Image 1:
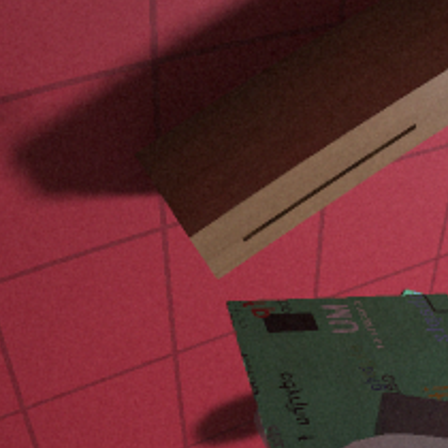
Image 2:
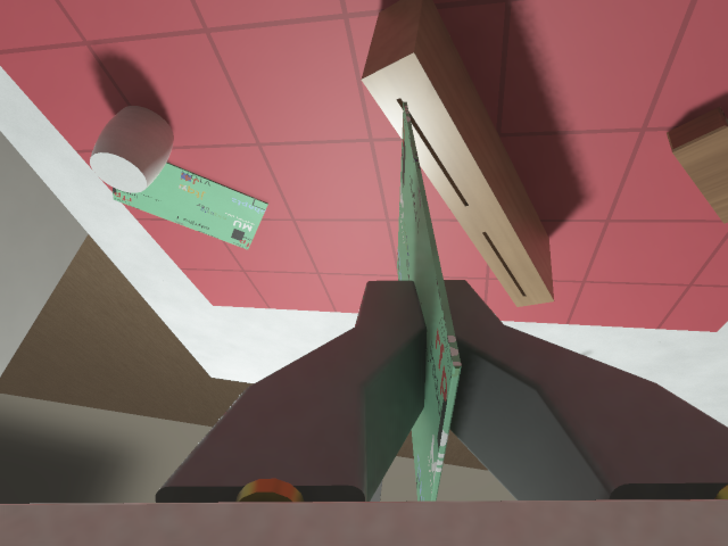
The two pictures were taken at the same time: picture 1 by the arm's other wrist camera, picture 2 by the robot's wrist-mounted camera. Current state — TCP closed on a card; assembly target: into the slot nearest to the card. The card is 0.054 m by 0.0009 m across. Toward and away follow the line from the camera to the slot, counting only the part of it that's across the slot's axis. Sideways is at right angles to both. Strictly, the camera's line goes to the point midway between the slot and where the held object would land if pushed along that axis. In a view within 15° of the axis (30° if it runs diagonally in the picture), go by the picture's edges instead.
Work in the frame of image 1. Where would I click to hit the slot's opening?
(331, 181)
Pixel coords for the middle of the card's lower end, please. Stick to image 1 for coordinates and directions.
(340, 298)
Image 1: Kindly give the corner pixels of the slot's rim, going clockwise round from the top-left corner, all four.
(244, 236), (413, 125), (414, 129), (246, 240)
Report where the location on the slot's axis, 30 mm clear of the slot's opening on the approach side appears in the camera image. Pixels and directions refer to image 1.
(394, 250)
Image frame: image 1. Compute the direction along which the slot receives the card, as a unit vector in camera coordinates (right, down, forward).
[-0.56, -0.62, 0.54]
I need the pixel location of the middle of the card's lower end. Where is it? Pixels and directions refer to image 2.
(401, 194)
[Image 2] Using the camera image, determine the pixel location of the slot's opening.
(436, 158)
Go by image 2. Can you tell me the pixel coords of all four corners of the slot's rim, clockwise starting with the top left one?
(397, 101), (401, 99), (468, 204), (464, 205)
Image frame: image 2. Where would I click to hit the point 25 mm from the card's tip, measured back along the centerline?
(407, 243)
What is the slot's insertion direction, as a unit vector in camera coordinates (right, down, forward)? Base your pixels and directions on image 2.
[0.16, -0.83, 0.54]
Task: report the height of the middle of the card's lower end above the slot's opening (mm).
32
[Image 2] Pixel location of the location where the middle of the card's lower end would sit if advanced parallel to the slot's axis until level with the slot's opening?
(412, 122)
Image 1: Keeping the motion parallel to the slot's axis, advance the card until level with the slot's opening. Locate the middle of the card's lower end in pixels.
(276, 219)
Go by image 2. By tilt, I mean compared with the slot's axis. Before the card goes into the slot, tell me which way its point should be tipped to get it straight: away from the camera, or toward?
Toward
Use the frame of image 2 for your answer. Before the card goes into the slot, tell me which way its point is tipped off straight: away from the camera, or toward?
Away
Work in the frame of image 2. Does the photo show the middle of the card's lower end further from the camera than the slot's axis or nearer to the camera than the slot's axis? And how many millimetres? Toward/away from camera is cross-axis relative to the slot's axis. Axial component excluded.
14 mm nearer
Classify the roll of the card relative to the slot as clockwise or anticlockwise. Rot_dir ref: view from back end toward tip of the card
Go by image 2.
Clockwise
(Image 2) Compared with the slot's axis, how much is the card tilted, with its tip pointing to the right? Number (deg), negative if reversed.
-9
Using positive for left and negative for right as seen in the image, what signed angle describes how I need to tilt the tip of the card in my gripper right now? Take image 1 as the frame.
7°
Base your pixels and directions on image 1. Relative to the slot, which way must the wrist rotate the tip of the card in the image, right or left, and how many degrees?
Left, 7 degrees
